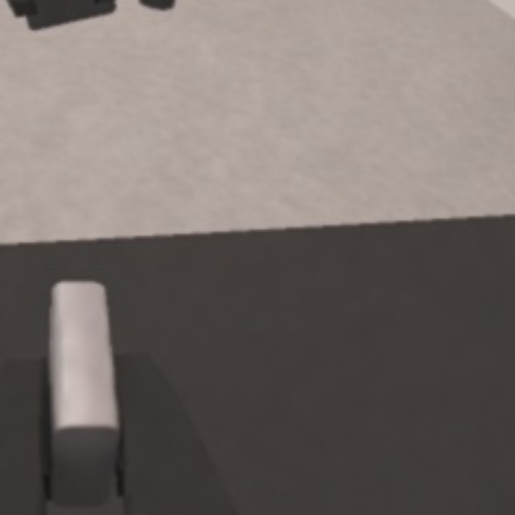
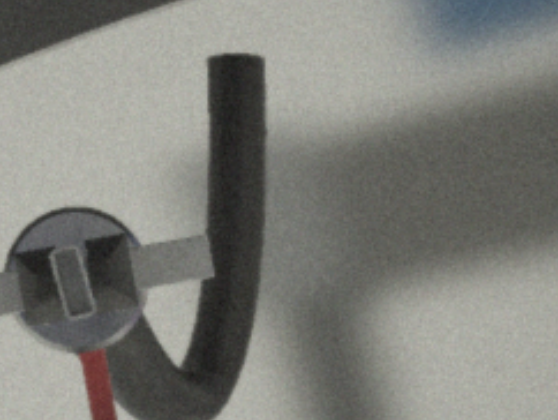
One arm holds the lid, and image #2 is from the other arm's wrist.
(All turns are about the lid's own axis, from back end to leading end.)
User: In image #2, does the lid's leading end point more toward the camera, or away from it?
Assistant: toward

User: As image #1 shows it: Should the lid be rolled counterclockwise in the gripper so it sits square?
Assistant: yes
